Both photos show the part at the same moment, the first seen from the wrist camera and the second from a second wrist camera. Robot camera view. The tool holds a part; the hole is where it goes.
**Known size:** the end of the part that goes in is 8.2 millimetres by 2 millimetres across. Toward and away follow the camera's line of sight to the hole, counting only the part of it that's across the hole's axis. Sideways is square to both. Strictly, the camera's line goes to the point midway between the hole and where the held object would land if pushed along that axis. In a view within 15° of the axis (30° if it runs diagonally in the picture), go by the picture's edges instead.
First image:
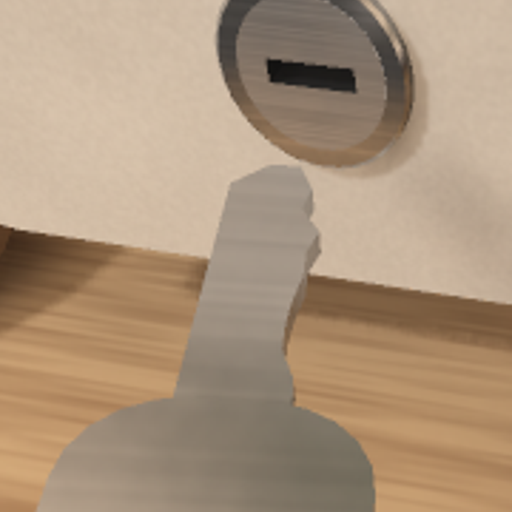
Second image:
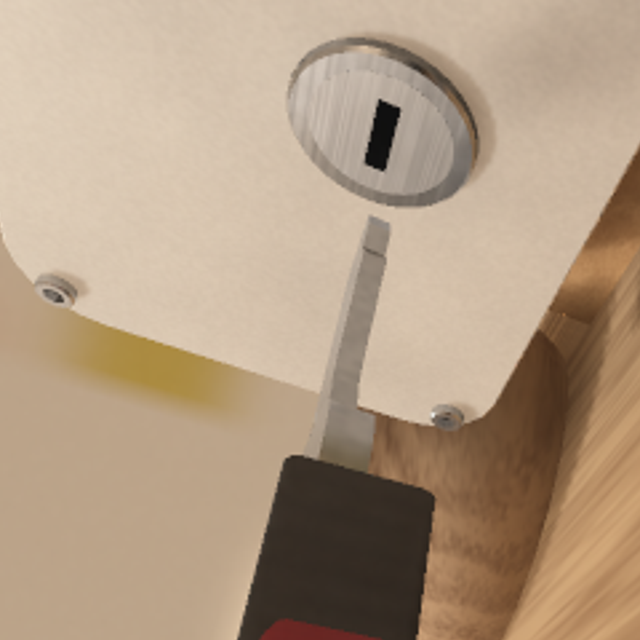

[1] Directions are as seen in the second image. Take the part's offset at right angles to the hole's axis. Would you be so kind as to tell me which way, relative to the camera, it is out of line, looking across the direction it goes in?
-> Toward the camera
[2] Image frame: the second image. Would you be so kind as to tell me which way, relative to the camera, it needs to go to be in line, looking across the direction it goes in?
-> Away from the camera
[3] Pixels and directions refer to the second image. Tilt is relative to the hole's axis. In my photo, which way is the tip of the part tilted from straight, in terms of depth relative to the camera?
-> Away from the camera
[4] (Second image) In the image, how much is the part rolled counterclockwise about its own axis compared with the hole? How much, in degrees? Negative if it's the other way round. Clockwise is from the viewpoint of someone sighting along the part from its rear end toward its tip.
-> -5
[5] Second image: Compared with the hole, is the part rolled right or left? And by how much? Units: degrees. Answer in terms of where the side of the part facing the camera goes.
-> Right, 5 deg
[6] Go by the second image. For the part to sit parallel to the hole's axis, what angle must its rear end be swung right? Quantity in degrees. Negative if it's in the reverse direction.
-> -2
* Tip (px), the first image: (286, 176)
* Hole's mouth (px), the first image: (311, 75)
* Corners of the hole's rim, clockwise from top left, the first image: (265, 58), (354, 69), (357, 93), (269, 82)
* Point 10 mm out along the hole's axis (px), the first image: (271, 132)
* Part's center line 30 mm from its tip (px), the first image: (230, 438)
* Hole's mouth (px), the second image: (382, 136)
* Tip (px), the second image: (376, 229)
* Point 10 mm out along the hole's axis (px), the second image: (359, 213)
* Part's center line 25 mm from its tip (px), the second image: (331, 426)
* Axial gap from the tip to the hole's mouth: 13 mm
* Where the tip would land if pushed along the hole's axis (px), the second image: (405, 126)
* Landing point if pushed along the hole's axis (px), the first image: (337, 98)
